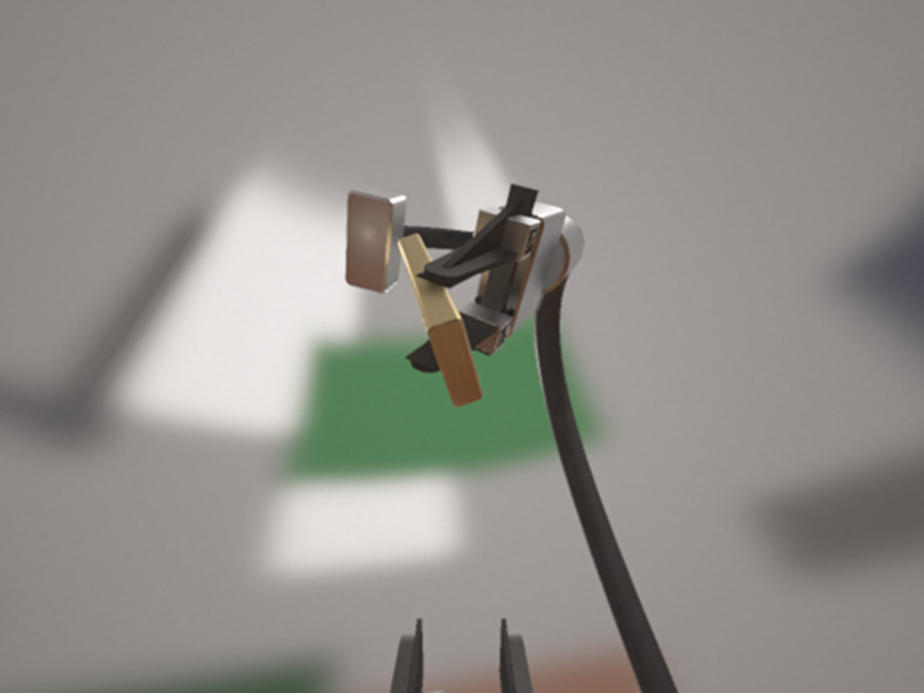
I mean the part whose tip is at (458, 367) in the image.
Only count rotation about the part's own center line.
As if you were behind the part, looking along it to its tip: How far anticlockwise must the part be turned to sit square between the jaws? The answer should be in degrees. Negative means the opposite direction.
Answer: 25

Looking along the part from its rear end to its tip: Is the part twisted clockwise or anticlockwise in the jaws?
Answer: clockwise
